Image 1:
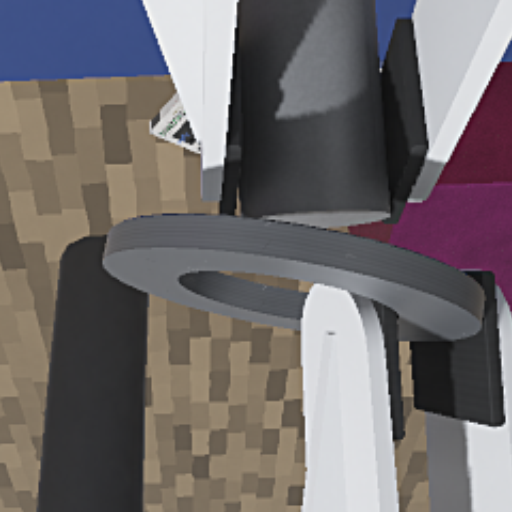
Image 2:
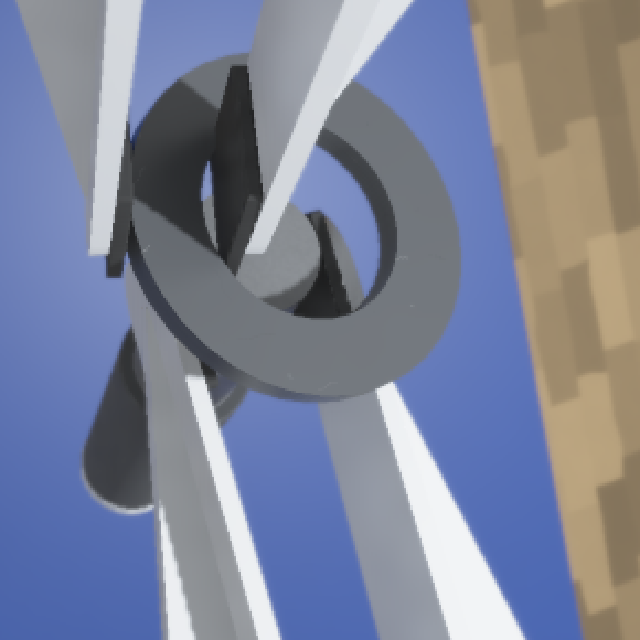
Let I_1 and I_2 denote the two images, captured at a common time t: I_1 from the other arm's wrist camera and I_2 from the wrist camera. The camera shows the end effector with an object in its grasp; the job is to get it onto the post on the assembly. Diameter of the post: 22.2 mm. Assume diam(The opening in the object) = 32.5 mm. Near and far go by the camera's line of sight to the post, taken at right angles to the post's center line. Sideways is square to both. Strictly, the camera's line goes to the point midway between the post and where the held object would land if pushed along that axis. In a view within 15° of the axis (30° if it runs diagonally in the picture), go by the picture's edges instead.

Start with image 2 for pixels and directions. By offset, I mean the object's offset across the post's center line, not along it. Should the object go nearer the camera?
Yes
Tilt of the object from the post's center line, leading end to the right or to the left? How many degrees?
left, 14°
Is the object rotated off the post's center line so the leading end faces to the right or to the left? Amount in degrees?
left, 14°
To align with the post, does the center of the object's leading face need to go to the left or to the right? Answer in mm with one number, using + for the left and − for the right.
2.9
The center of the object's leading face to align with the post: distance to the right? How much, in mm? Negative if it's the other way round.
-2.9
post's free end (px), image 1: (314, 220)
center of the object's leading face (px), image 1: (291, 268)
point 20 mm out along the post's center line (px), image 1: (323, 355)
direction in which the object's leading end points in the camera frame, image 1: [0.19, -0.95, 0.23]
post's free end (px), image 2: (250, 249)
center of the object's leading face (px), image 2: (286, 226)
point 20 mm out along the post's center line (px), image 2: (282, 192)
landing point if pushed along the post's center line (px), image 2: (274, 245)
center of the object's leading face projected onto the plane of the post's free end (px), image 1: (288, 221)
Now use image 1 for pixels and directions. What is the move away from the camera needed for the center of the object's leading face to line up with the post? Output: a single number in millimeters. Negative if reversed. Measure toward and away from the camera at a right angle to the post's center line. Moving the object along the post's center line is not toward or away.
1.0
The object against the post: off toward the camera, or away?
toward the camera
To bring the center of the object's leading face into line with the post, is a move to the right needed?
yes
